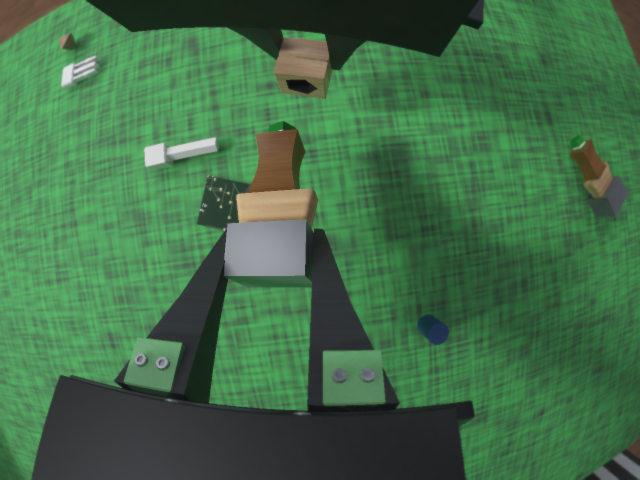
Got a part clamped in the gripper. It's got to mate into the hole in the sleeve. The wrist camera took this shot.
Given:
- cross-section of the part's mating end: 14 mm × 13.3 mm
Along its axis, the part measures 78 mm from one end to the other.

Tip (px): (282, 128)
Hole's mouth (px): (300, 86)
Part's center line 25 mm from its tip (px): (279, 170)
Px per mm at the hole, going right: 1.9
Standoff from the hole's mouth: 2.5 cm
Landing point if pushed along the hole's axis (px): (293, 86)
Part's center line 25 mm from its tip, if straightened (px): (271, 175)
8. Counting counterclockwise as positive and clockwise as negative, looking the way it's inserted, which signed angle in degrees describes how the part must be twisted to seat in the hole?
-7°
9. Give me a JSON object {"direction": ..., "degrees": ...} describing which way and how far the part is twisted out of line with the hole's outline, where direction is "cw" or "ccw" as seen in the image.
{"direction": "ccw", "degrees": 7}
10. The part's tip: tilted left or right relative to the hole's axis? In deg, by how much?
7° left
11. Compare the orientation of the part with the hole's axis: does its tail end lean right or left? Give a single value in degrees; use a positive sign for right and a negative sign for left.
+7
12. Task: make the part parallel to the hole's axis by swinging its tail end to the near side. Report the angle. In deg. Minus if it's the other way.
-19
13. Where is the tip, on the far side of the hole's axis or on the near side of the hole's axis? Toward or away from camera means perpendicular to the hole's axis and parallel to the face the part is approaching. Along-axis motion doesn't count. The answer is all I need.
Far side
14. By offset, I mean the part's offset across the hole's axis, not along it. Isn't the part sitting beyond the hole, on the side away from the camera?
Yes
